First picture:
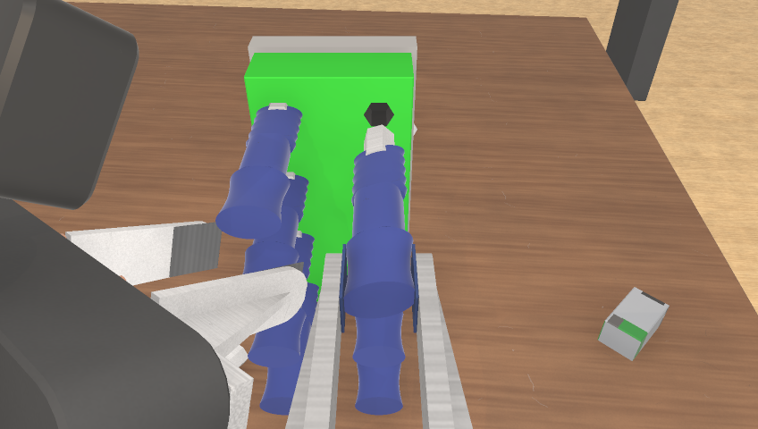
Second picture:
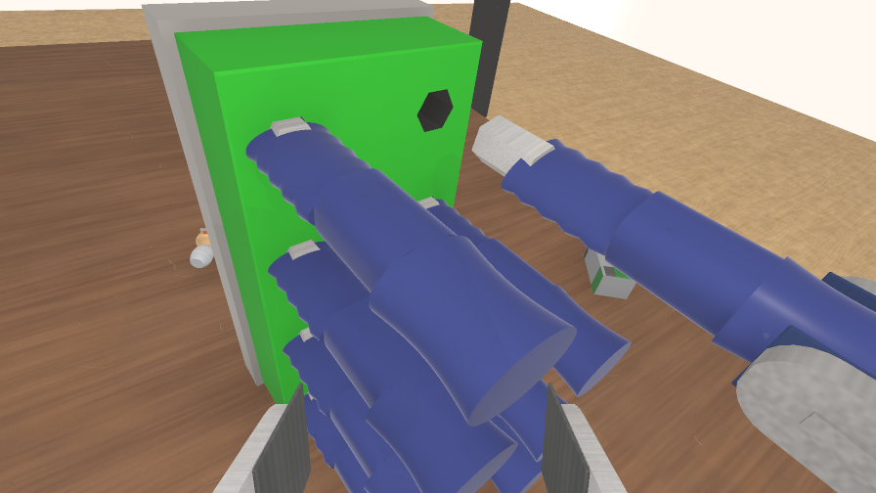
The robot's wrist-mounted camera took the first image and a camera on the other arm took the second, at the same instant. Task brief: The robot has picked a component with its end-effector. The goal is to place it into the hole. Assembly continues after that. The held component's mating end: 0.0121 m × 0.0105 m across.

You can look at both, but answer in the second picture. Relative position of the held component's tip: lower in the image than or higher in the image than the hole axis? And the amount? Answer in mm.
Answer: higher, 1 mm

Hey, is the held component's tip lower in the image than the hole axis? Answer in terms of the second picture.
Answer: no

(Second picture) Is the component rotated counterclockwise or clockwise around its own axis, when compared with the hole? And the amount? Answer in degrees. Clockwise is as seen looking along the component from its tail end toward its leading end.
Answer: counterclockwise, 17°

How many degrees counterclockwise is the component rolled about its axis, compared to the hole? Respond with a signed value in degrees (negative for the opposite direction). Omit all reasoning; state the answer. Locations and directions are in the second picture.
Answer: +17

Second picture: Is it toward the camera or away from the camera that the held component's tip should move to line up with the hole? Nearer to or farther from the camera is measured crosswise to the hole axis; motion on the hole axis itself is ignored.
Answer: away

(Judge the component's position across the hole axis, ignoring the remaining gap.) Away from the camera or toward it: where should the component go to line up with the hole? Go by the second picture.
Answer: Away from it

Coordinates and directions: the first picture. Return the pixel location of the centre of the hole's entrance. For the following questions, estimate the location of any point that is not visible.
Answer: [378, 114]

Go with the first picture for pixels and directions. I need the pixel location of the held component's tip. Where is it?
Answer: [379, 137]

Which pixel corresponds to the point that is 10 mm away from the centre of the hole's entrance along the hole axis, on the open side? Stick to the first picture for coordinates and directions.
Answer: [378, 126]

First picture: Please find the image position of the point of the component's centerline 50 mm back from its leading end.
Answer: [379, 219]

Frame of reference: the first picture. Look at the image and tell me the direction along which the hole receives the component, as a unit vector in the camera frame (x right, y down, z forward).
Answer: [0.00, -0.63, 0.78]

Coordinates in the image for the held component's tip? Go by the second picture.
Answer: [489, 138]

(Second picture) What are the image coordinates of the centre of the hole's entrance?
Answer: [435, 111]

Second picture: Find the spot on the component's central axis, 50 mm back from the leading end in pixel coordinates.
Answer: [680, 256]

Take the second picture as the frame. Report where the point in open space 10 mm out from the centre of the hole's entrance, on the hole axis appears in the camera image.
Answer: [459, 126]

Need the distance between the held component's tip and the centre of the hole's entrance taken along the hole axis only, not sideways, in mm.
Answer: 21 mm

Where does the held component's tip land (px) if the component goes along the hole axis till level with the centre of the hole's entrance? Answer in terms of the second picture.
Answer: [436, 105]

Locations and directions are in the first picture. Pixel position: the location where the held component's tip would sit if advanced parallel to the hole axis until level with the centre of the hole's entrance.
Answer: [379, 111]

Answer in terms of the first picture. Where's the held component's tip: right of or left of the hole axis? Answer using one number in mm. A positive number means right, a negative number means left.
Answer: 0
